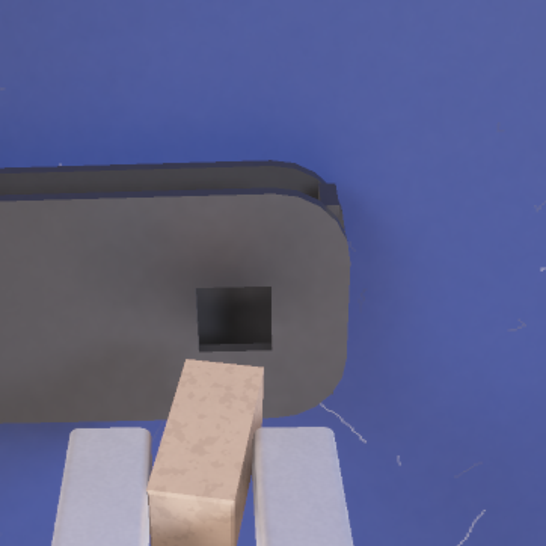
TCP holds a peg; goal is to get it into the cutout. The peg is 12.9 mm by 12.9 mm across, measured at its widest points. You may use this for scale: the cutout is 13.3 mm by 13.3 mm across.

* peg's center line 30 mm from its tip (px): [191, 524]
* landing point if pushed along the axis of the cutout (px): [226, 340]
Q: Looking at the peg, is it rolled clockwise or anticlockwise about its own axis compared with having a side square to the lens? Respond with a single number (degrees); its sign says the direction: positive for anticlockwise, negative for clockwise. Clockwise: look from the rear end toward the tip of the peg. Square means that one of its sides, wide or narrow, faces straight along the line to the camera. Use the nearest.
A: 11
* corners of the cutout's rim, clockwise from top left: [195, 288], [271, 286], [272, 350], [198, 352]
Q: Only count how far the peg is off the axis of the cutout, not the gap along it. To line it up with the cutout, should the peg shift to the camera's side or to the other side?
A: the camera's side
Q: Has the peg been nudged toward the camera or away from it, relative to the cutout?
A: Away from it
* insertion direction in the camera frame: [0.02, -0.60, 0.80]
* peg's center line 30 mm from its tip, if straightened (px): [222, 509]
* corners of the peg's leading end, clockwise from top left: [189, 359], [261, 367], [259, 421], [190, 413]
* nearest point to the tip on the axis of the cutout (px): [233, 369]
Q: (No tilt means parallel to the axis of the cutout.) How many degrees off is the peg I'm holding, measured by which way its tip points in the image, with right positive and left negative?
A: 9°
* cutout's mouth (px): [234, 319]
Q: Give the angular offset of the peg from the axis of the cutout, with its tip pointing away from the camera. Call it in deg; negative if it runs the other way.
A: -7
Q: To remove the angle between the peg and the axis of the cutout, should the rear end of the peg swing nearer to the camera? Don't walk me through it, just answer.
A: yes
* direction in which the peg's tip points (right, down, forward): [0.17, -0.67, 0.72]
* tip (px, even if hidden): [225, 390]
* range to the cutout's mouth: 19.0 cm
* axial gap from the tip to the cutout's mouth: 15.9 mm
